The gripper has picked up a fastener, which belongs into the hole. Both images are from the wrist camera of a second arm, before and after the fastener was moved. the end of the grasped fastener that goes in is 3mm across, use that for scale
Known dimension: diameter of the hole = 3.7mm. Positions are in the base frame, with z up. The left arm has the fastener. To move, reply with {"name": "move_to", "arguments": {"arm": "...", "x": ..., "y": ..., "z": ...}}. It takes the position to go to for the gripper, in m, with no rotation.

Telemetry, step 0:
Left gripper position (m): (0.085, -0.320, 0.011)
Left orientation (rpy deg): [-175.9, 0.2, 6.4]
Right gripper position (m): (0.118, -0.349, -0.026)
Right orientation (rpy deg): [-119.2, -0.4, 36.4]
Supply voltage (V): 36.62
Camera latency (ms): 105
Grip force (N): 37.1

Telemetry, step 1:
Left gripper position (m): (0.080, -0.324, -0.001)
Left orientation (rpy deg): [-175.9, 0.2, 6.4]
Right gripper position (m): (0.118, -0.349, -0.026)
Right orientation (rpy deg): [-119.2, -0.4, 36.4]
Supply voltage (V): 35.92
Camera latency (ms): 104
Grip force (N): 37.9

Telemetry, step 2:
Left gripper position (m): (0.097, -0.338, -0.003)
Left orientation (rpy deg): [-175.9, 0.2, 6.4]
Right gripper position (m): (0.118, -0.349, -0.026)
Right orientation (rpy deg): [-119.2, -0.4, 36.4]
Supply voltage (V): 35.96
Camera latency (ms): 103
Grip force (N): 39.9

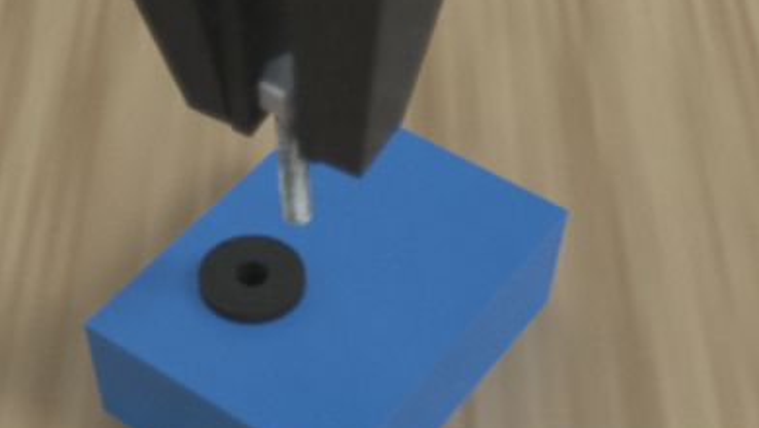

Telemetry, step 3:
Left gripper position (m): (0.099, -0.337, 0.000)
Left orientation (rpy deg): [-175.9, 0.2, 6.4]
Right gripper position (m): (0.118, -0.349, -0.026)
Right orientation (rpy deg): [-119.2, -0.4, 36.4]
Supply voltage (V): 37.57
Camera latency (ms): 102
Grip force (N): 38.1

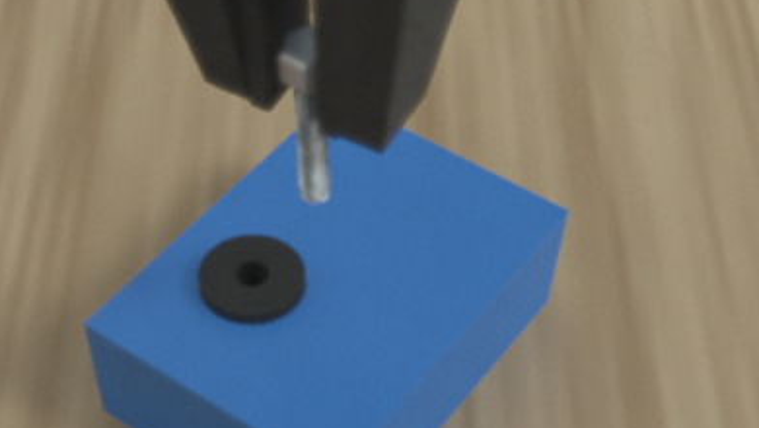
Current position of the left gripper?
(0.099, -0.337, 0.000)
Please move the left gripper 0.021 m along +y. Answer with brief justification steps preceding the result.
Now at (0.099, -0.337, 0.000)
Move by (0.000, 0.021, 0.000)
x: 0.099 + 0.000 = 0.099
y: -0.337 + 0.021 = -0.316
z: 0.000 + 0.000 = 0.000
Answer: {"name": "move_to", "arguments": {"arm": "left", "x": 0.099, "y": -0.316, "z": 0.000}}
